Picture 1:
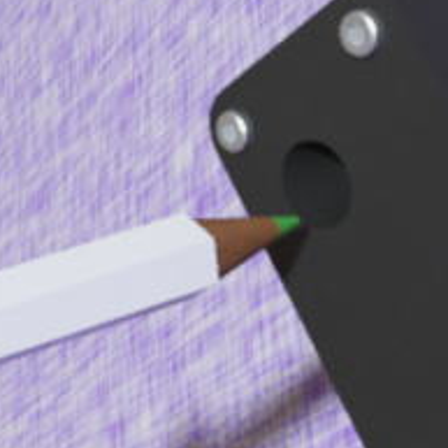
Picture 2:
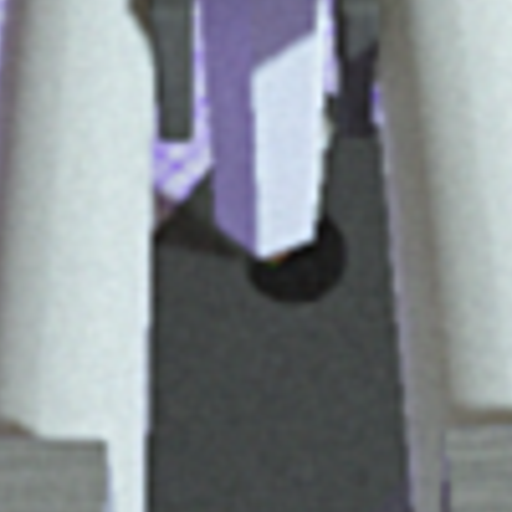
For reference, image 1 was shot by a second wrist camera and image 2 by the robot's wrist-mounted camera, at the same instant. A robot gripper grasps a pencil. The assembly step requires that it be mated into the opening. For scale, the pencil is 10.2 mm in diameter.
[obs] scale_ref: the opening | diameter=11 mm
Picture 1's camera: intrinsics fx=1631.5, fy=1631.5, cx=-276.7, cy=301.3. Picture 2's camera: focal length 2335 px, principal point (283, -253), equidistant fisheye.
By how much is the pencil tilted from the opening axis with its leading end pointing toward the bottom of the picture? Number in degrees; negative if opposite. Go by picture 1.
0
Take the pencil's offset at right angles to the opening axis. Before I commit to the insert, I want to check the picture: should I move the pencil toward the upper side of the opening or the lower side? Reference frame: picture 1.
Move it toward the upper side in the picture.
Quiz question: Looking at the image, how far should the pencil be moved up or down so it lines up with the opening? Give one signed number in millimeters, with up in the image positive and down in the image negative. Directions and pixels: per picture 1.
+3 mm
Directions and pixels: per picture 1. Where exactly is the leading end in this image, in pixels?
(296, 220)
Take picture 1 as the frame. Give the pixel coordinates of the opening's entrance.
(315, 185)
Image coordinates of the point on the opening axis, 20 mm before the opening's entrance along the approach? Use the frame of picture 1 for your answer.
(186, 226)
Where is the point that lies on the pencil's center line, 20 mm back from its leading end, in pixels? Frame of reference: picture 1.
(164, 264)
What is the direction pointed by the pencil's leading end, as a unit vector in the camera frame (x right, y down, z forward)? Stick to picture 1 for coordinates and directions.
[0.88, -0.27, 0.39]
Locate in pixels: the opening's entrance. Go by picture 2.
(294, 254)
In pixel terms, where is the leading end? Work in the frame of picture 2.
(269, 260)
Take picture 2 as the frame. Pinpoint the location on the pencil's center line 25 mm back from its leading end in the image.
(267, 174)
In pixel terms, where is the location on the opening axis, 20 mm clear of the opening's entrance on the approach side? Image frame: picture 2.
(295, 188)
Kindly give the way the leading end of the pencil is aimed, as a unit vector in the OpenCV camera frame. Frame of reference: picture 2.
[0.00, 0.51, 0.86]
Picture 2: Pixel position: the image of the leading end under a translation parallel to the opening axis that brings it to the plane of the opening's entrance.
(269, 273)
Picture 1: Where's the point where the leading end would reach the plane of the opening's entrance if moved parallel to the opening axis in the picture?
(324, 211)
